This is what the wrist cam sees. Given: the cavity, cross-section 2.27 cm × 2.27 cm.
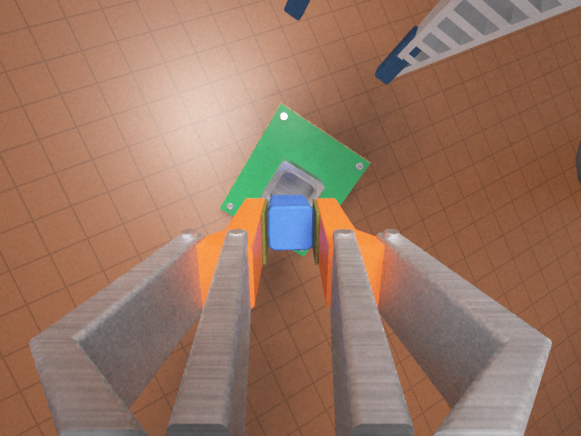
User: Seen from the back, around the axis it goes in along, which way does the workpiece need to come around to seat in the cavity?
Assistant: Clockwise

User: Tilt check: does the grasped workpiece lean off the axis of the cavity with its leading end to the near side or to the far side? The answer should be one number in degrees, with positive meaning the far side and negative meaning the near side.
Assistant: 7

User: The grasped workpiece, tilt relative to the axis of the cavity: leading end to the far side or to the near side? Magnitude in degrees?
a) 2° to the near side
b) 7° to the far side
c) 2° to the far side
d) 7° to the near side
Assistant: b

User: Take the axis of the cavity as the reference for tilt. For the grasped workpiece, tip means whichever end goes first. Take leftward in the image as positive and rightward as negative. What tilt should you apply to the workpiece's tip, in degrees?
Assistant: -3°

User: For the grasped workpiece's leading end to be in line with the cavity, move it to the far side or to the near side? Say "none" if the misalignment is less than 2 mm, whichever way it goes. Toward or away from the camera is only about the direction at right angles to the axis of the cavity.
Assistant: near side

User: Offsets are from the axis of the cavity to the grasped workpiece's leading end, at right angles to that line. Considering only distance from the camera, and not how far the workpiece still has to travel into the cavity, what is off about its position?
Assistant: It is too far from the camera

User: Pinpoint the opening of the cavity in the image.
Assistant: (291, 194)

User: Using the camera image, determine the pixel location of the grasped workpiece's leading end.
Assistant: (287, 212)

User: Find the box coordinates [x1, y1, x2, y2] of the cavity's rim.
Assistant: [267, 169, 316, 217]

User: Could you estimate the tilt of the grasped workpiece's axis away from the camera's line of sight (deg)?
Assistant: 12

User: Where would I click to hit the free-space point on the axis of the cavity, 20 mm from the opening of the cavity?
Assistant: (291, 203)

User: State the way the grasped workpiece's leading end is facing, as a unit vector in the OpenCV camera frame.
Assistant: [-0.05, -0.22, 0.97]

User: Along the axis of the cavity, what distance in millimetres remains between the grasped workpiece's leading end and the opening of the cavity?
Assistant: 26.8 mm

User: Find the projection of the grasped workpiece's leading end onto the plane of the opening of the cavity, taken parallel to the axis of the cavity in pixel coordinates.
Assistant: (288, 199)
